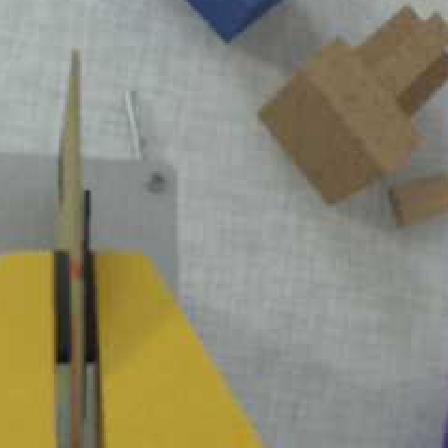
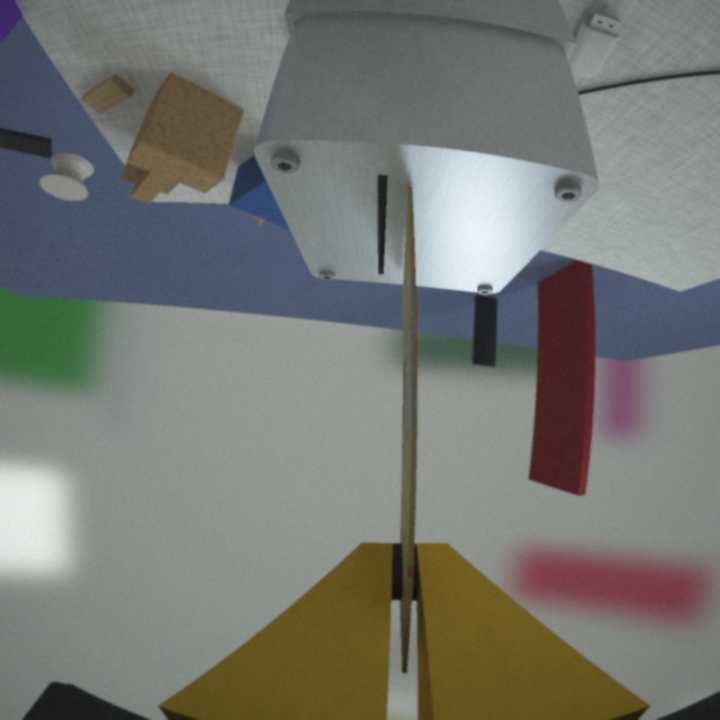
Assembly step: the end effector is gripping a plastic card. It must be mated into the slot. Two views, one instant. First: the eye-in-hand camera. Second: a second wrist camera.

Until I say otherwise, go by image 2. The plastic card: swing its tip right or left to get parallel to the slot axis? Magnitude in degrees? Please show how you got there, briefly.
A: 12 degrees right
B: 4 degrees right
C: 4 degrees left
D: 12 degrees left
Tip at (406, 251)
50 mm back along its center line: (407, 461)
If it were straight, that would be at (389, 459)
The difference has a component of 16.6 px right
At about 4.44 px/mm, that's 16.6 / 4.44 = 3.7 mm
Its rear end leans asin(3.7 / 50) = 4° that way, so its tip points left
Final answer: B
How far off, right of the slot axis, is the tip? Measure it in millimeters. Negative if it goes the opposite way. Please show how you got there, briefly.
Tip at (406, 251), slot at (381, 237)
Gap along the axis ≈ 2.3 mm
Pushed straight in, it lands at (407, 243)
Its miss has a component of 25.9 px right
Scale that way ≈ 4.07 px/mm
Offset = 25.9 / 4.07 = 6.4 mm
Final answer: +6.4
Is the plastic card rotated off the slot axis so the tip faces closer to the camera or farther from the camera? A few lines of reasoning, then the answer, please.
Tip at (406, 251)
50 mm back along its center line: (407, 461)
If it were straight, that would be at (389, 459)
The difference has a component of 2.5 px closer to the camera
At about 0.59 px/mm, that's 2.5 / 0.59 = 4.2 mm
Its rear end leans asin(4.2 / 50) = 5° that way, so its tip points farther from the camera
Final answer: farther
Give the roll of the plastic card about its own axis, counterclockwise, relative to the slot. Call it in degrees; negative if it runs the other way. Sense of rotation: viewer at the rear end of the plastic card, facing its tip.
+2
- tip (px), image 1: (58, 290)
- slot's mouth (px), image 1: (84, 302)
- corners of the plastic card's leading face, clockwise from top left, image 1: (56, 181), (60, 181), (60, 400), (56, 400)
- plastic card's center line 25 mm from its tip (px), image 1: (61, 287)
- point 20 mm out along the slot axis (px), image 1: (97, 294)
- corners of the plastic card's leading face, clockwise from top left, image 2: (407, 190), (412, 190), (405, 290), (402, 290)
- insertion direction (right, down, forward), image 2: [0.09, -0.99, 0.12]
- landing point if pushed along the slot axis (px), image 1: (57, 291)
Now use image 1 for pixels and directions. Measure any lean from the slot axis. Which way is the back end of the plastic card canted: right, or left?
It's canted left.
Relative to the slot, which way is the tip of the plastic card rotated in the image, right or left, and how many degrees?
Right, 4 degrees
